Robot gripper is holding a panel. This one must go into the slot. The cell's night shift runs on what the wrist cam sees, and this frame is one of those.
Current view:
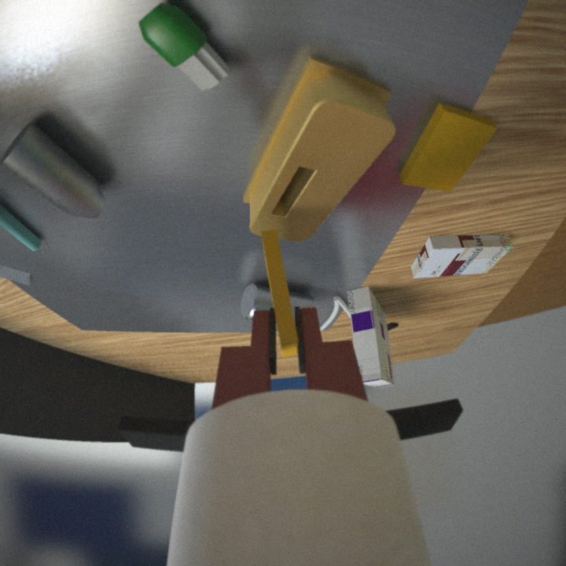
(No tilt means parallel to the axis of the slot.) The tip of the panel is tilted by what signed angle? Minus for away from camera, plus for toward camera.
+3°
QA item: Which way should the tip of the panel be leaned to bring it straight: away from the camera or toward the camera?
The tip should be leaned 3° away from the camera.
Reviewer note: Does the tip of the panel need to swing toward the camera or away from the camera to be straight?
The tip needs to swing 3° away from the camera.
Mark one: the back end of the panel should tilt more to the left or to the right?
left
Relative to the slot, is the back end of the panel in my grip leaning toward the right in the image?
Yes
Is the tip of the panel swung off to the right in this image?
No.
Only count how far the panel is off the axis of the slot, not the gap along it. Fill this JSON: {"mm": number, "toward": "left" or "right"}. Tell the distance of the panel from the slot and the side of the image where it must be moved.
{"mm": 10.9, "toward": "right"}
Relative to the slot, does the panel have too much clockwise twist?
No.
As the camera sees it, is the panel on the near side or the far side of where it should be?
the far side
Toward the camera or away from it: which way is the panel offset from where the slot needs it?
Away
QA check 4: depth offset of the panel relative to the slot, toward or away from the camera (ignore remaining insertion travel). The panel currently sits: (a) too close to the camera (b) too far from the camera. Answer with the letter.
b
